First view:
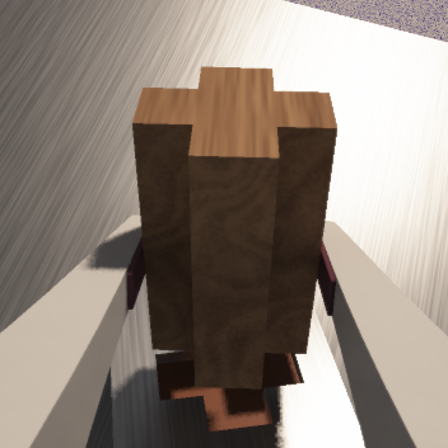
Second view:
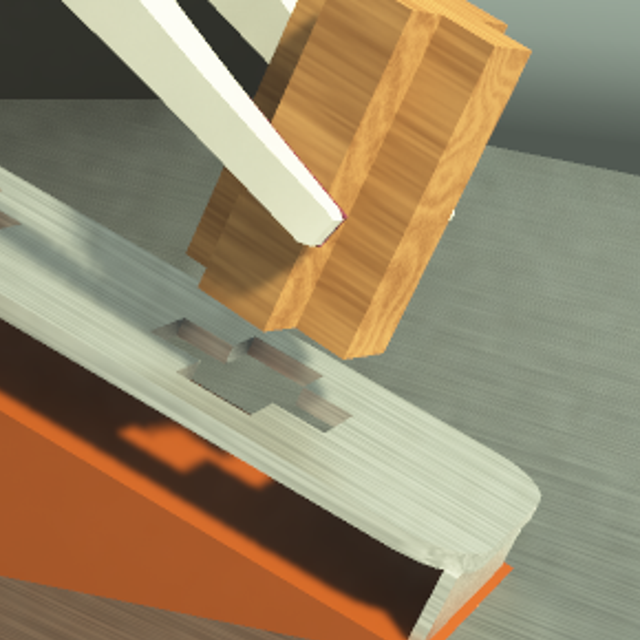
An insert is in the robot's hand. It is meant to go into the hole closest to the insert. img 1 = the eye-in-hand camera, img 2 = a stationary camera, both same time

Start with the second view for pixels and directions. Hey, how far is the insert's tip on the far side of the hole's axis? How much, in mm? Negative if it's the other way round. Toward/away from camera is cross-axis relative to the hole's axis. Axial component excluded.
0
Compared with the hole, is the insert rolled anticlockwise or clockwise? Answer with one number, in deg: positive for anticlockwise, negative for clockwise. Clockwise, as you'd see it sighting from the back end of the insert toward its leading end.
-11
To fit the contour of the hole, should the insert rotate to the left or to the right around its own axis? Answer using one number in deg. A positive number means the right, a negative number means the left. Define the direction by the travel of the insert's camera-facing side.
+11
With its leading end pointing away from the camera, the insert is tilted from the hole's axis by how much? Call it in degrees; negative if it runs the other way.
0
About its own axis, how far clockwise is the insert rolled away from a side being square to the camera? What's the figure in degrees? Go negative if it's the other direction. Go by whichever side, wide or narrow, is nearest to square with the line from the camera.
+26
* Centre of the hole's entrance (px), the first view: (228, 368)
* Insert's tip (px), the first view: (230, 329)
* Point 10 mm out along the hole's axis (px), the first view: (229, 345)
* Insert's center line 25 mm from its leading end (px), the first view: (231, 261)
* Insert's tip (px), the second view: (284, 303)
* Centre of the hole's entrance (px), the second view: (252, 373)
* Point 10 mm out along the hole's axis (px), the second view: (271, 332)
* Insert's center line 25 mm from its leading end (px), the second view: (335, 195)
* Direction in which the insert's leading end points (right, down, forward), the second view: [-0.43, 0.82, 0.37]
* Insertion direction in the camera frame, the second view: [-0.43, 0.83, 0.37]
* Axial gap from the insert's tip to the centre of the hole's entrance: 17 mm
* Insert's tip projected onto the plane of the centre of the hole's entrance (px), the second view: (252, 374)
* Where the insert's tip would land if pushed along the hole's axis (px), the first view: (228, 368)
